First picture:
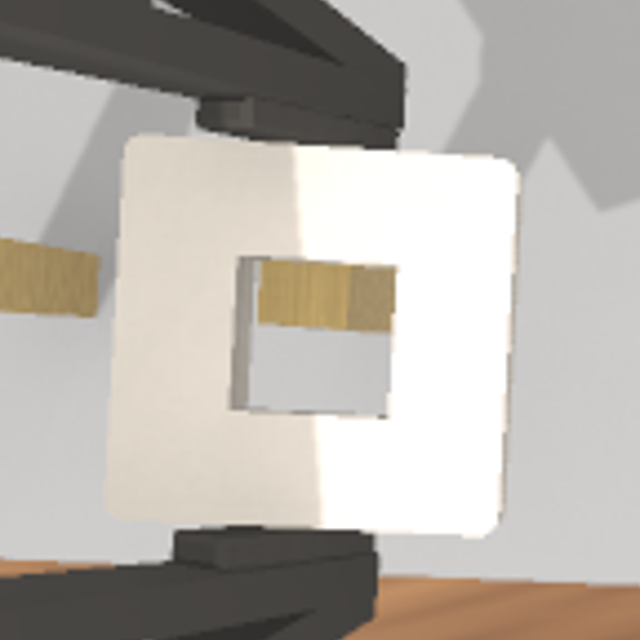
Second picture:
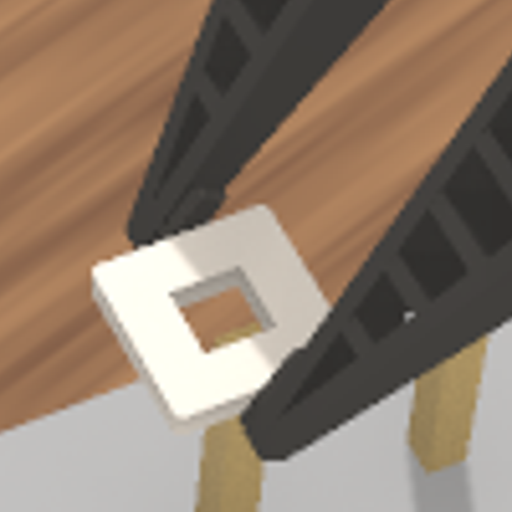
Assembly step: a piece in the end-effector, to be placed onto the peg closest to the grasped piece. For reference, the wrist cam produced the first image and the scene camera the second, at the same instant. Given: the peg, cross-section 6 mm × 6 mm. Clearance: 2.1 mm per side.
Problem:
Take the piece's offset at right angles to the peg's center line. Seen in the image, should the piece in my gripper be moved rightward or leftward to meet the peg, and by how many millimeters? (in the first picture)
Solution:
Leftward, 1.6 mm

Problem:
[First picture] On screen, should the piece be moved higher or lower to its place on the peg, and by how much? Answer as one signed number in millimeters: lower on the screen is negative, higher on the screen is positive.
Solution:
+3.8 mm

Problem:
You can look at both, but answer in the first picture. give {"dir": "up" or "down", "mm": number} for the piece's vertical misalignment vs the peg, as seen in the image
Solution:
{"dir": "down", "mm": 3.8}
